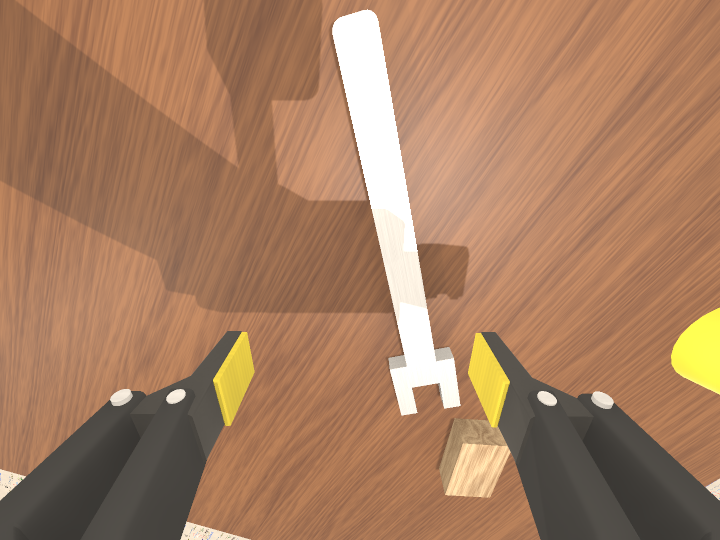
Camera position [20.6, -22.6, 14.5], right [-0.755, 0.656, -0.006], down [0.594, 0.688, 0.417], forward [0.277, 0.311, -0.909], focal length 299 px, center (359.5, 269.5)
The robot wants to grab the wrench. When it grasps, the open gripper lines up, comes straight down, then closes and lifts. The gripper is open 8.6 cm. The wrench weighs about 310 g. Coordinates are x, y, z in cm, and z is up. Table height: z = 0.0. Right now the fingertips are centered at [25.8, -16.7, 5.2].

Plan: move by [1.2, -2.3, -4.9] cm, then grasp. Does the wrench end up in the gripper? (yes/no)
no

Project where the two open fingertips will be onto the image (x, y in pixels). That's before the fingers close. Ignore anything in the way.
[234, 275] and [397, 276]
